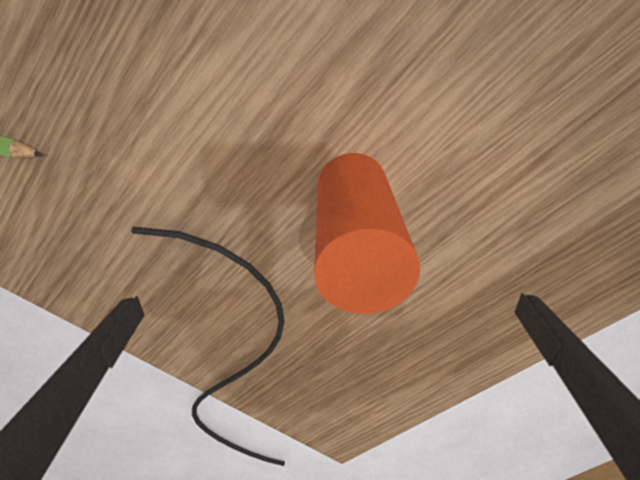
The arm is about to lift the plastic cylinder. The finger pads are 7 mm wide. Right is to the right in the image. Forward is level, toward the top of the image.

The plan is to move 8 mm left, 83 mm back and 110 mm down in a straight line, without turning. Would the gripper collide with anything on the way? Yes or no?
Yes
